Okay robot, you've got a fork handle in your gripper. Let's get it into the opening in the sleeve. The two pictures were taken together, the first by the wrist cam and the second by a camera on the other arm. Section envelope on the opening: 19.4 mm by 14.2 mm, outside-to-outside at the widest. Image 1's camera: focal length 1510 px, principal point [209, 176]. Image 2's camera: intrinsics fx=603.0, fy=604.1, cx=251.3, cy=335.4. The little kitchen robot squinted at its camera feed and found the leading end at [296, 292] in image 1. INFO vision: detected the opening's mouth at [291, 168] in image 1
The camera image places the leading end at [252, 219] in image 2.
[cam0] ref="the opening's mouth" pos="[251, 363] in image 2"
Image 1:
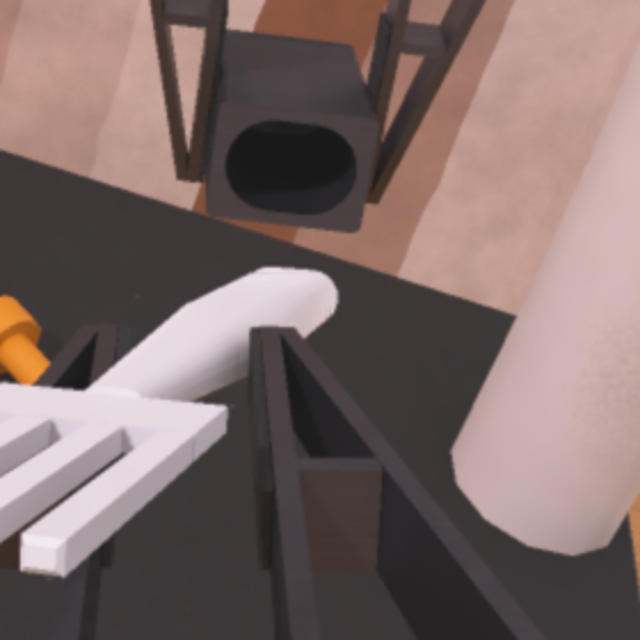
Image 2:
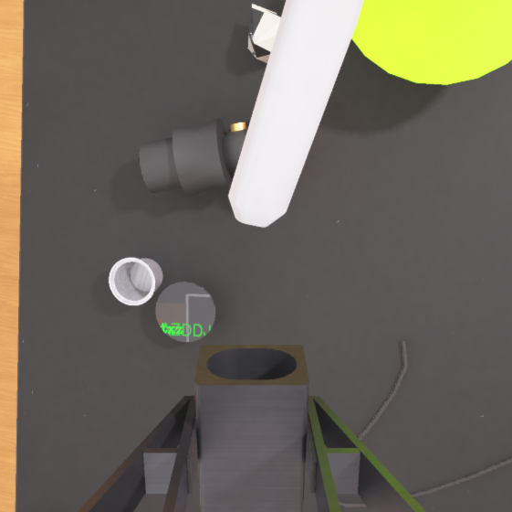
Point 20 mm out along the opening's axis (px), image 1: [299, 221]
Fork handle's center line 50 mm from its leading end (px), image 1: [202, 350]
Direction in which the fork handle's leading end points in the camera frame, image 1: [0.24, -0.04, 0.97]
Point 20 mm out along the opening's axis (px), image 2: [251, 275]
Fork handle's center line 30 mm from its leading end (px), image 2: [301, 72]
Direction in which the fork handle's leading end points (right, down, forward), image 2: [-0.28, 0.71, 0.65]
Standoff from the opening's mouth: 29.8 mm
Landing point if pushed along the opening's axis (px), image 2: [251, 351]
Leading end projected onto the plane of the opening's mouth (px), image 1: [285, 204]
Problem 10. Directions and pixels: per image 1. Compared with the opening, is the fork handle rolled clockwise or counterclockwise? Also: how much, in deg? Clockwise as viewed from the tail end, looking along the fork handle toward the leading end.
Counterclockwise, 7 degrees
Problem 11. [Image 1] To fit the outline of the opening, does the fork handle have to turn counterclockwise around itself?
No
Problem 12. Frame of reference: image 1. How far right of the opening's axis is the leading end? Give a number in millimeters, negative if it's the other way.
-1.6
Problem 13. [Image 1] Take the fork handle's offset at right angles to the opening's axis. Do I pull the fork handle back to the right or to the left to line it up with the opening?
right
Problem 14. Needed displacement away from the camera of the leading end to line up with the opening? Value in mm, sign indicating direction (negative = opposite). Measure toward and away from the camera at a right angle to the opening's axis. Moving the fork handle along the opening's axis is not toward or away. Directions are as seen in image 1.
-5.6
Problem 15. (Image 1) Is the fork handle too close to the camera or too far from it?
Too far
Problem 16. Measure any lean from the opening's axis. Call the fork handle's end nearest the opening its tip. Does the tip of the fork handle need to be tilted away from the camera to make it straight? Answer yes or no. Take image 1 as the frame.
no
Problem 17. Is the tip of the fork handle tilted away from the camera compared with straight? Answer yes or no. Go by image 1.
yes
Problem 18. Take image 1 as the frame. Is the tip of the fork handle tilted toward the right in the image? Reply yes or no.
yes
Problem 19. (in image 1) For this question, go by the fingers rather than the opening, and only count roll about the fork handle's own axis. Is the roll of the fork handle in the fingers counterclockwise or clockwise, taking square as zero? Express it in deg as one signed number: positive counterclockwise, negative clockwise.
-2
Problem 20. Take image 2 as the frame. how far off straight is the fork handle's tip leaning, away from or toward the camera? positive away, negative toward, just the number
+17°
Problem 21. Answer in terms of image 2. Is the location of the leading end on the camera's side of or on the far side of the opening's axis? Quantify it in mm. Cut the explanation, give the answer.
Far side, 5.8 mm
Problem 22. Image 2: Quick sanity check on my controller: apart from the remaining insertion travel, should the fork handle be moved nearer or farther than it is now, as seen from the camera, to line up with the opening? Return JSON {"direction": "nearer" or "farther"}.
{"direction": "nearer"}
